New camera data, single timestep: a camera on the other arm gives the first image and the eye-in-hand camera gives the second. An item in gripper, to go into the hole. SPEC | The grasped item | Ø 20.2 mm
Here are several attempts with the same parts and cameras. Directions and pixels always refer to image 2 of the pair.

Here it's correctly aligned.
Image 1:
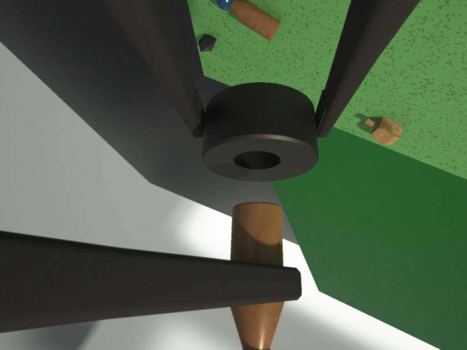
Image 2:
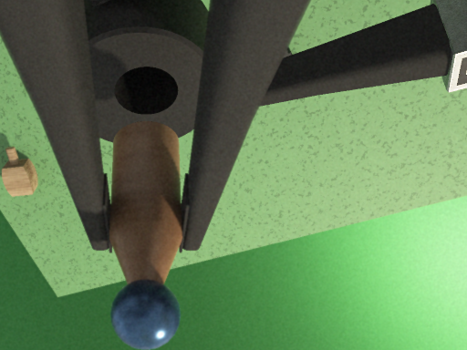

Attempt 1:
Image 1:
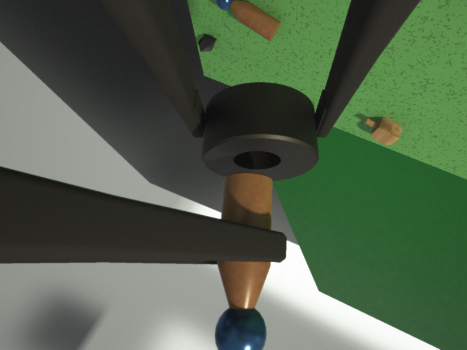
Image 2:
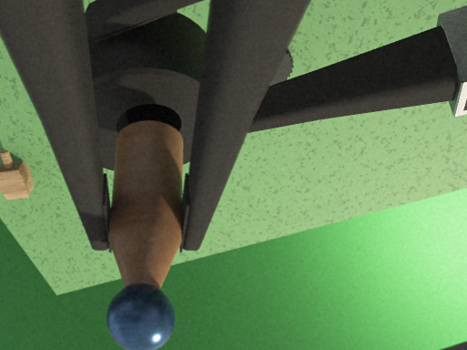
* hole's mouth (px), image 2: (149, 126)

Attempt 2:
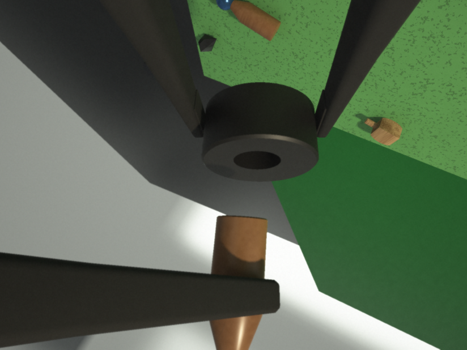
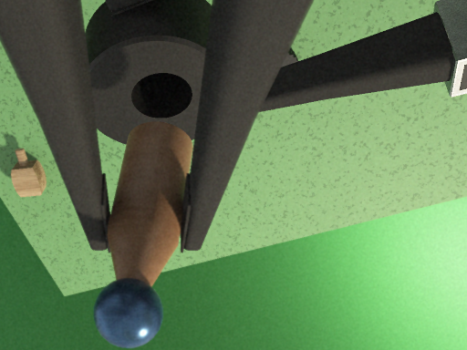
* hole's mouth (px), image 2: (161, 96)
